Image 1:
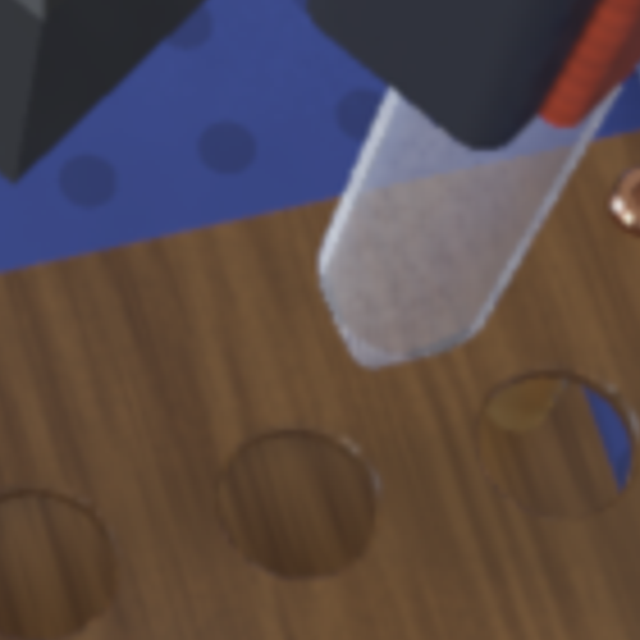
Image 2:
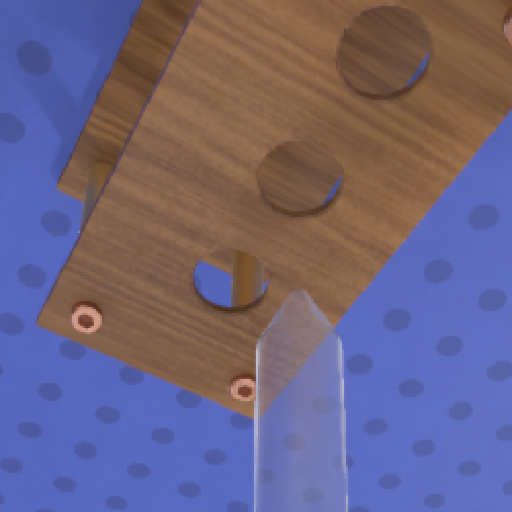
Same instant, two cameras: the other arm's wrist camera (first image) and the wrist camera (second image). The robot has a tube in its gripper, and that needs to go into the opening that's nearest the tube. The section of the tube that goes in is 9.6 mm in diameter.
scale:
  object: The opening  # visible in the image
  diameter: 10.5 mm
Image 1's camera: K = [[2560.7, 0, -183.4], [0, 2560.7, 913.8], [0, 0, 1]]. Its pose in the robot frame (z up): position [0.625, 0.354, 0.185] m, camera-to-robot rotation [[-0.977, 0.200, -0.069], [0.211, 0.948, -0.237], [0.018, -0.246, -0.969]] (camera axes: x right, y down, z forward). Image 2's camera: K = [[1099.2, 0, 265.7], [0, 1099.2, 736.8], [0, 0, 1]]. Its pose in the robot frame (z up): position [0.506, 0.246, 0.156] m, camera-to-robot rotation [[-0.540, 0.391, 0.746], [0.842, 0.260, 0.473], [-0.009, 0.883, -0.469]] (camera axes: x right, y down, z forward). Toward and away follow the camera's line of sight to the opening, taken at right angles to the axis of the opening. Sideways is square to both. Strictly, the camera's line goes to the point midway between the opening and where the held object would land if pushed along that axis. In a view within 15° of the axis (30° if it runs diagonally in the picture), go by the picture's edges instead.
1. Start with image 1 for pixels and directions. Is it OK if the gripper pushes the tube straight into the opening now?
Yes. It's lined up and straight, so guide it straight in.
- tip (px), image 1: (371, 348)
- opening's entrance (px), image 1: (299, 501)
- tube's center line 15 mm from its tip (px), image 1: (438, 213)
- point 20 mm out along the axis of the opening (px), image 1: (369, 360)
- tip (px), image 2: (298, 297)
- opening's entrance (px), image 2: (300, 181)
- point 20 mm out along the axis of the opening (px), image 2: (301, 293)
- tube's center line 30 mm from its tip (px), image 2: (300, 502)
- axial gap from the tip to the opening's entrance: 21.0 mm
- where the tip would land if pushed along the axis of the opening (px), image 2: (298, 180)
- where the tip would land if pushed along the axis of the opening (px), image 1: (298, 497)
